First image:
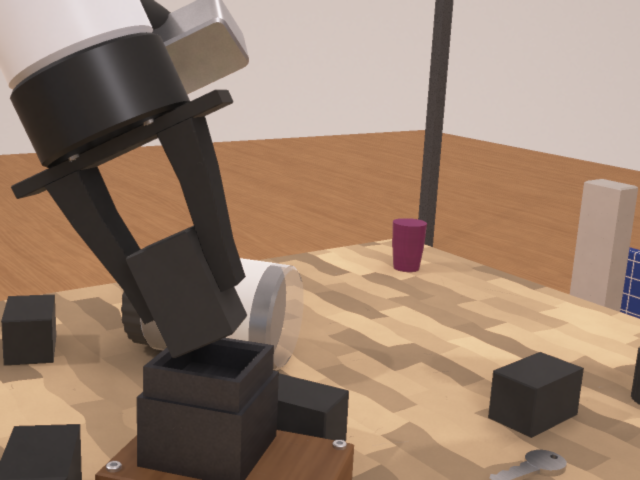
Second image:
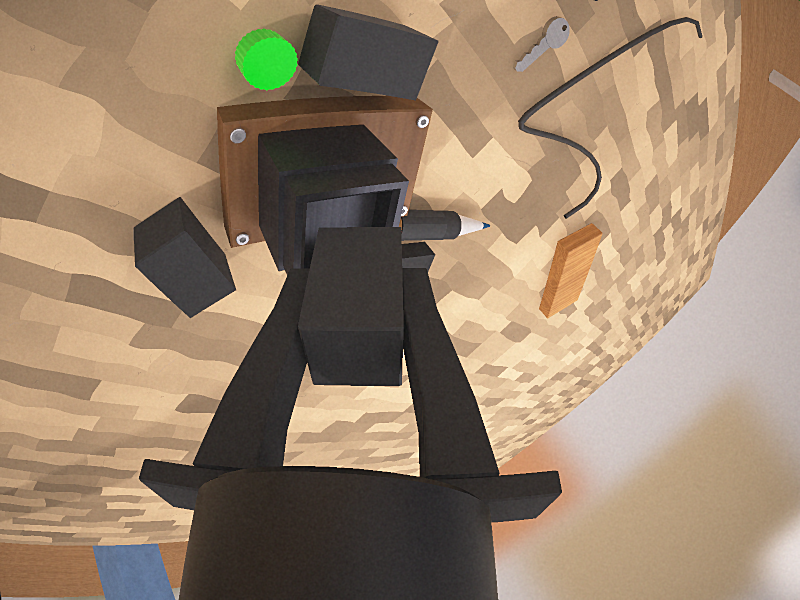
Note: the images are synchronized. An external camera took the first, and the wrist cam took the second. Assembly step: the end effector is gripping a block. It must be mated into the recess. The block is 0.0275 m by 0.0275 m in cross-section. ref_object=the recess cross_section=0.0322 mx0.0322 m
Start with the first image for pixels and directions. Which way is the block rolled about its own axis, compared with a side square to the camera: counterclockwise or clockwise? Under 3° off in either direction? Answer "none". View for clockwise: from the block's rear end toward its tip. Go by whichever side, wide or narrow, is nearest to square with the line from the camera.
Clockwise

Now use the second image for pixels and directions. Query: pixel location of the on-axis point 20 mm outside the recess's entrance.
(372, 272)

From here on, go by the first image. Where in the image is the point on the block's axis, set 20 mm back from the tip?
(191, 293)

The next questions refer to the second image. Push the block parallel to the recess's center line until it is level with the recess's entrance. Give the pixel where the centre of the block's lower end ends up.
(351, 241)

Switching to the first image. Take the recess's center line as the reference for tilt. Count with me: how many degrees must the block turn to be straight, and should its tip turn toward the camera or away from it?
12 degrees, away from the camera.

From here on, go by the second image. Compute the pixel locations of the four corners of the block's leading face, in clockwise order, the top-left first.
(321, 228), (398, 227), (398, 284), (329, 284)

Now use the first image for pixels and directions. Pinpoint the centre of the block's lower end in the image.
(211, 337)

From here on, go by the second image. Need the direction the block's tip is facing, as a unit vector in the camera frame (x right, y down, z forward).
[0.00, -0.70, 0.71]

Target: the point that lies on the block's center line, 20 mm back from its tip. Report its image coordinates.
(358, 297)

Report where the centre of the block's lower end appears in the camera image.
(361, 257)

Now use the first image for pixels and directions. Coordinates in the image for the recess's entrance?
(211, 355)

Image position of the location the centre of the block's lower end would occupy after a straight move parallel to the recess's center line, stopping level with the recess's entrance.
(211, 358)

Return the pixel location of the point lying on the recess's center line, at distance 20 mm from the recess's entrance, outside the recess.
(211, 310)

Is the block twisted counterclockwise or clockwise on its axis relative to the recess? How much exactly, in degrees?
Counterclockwise, 10°

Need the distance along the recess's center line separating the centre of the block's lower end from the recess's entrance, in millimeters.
9.4 mm

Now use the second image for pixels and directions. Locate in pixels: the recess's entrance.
(348, 236)

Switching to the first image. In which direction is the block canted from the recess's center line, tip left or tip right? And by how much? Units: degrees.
Right, 25°

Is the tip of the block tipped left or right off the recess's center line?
Right

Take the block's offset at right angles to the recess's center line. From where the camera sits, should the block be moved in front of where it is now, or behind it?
behind

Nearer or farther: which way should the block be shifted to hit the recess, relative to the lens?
Farther
